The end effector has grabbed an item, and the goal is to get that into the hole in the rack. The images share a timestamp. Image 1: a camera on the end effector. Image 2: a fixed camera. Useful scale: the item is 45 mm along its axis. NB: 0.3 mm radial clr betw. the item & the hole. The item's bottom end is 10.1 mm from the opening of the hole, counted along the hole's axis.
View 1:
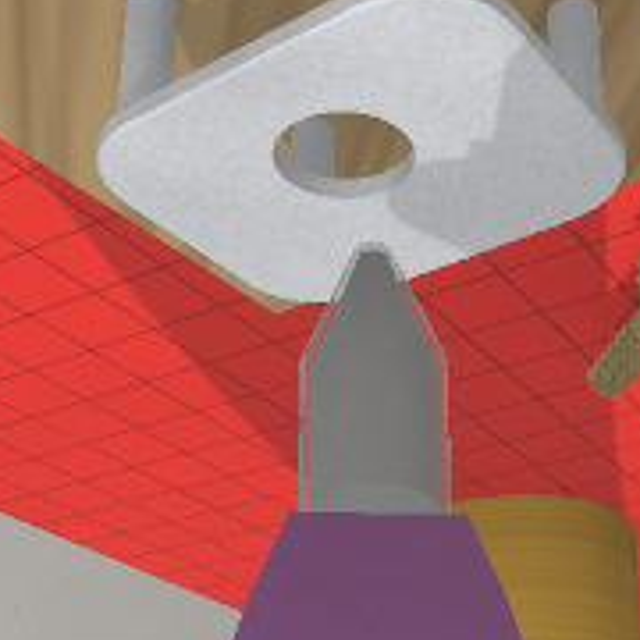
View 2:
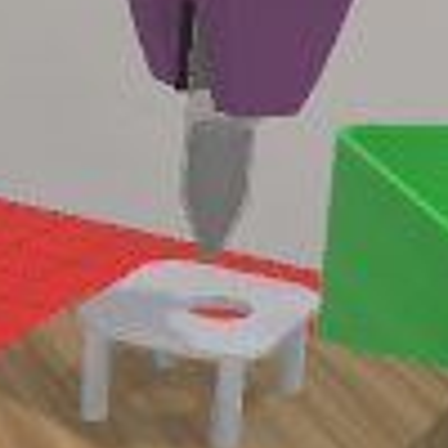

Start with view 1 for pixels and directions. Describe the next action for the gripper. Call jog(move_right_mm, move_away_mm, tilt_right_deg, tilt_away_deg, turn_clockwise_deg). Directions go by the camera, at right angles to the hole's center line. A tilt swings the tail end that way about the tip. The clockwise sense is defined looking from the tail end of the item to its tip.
jog(-2.8, -0.2, -1, 1, 0)
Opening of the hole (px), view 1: [343, 157]
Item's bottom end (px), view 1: [373, 251]
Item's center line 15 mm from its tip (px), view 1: [373, 397]
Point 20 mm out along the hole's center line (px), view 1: [340, 346]
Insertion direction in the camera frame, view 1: [0.01, -0.94, 0.35]
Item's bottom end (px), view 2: [209, 258]
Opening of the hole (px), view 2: [218, 307]
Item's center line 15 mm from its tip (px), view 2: [215, 182]
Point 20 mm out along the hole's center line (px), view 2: [227, 206]
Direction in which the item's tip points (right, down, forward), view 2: [-0.13, 0.93, 0.33]
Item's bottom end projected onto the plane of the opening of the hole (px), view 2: [204, 308]
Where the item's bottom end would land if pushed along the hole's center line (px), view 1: [373, 158]
